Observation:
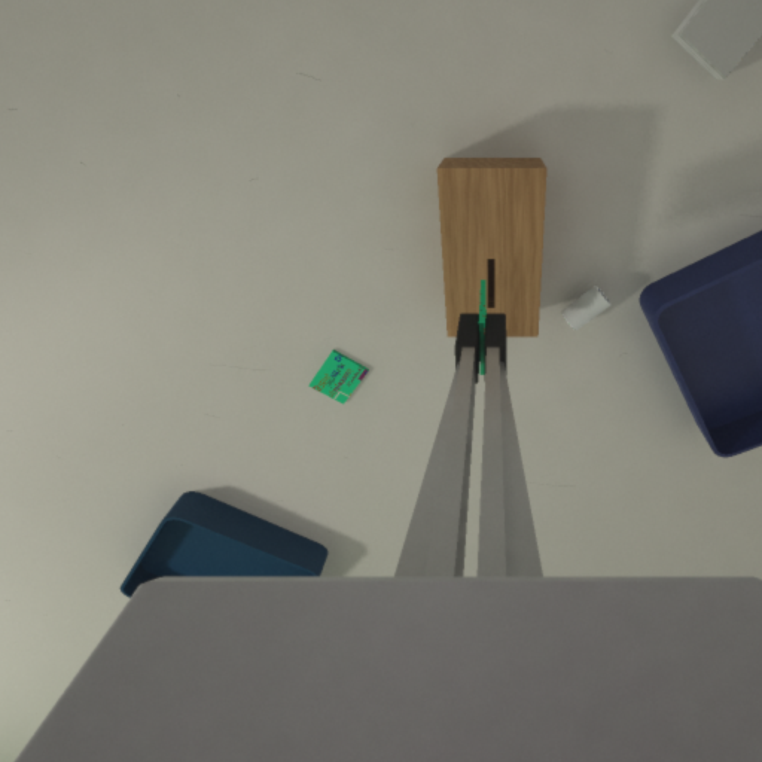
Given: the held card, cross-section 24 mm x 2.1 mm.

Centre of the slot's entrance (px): (491, 284)
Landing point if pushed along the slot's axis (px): (484, 284)
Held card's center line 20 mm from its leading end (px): (482, 331)
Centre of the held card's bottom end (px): (483, 304)
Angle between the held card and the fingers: 4°

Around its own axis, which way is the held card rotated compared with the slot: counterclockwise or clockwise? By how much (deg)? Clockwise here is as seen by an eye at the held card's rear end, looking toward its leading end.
0°
